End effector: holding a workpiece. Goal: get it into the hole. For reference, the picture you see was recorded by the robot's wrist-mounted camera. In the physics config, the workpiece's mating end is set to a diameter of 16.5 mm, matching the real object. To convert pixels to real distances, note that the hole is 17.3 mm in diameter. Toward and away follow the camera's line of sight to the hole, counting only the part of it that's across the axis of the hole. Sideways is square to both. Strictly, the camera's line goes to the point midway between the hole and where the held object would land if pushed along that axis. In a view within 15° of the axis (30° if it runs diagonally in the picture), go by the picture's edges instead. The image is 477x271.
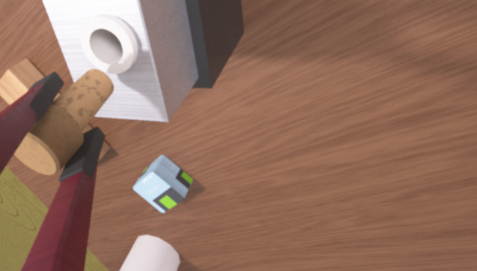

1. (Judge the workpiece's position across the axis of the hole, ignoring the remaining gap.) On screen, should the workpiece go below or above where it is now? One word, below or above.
above

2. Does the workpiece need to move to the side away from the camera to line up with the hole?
No

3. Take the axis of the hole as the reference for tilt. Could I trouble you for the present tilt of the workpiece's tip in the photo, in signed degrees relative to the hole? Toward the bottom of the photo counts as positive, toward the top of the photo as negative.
-3°

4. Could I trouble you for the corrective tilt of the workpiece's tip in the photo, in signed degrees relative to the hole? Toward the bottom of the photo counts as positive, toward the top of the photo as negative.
+3°

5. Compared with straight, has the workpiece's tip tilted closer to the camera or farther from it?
Closer to the camera.

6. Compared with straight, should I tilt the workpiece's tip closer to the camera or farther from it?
Farther from the camera.

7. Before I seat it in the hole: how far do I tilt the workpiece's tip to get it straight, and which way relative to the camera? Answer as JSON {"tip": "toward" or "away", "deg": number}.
{"tip": "away", "deg": 5}
